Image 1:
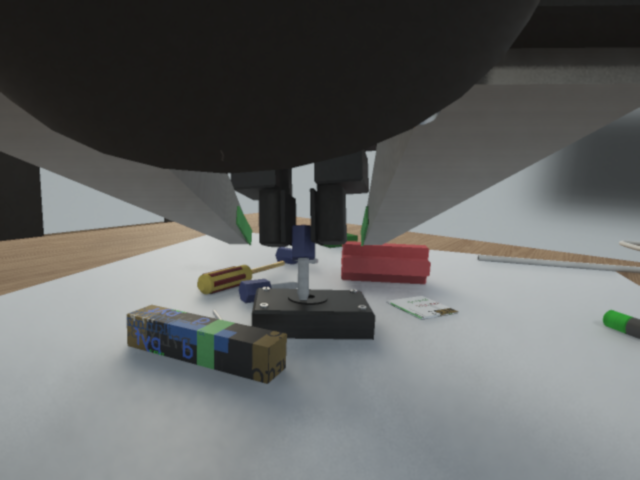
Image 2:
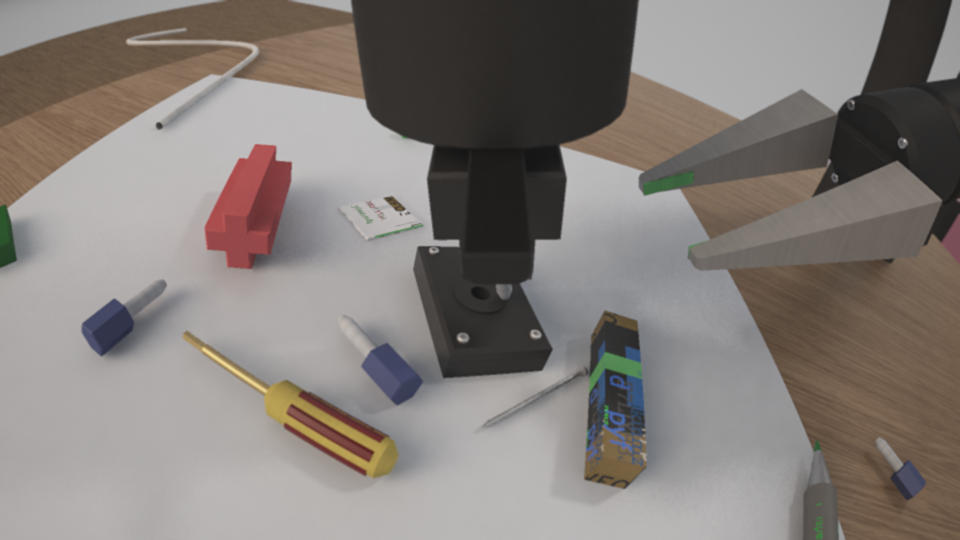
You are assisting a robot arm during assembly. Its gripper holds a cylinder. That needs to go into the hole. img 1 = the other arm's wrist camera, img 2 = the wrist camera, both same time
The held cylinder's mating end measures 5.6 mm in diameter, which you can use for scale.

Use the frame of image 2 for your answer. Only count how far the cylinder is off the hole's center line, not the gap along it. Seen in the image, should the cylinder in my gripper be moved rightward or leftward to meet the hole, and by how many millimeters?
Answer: Leftward, 9.0 mm
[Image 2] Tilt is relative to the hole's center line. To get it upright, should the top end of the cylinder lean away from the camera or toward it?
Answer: away
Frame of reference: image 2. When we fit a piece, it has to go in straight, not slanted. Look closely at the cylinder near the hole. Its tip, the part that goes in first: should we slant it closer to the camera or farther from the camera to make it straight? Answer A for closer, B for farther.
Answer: A
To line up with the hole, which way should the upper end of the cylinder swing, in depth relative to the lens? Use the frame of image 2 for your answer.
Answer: Away from the lens
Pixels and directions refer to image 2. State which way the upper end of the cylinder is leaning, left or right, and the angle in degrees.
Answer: Left, 18 degrees
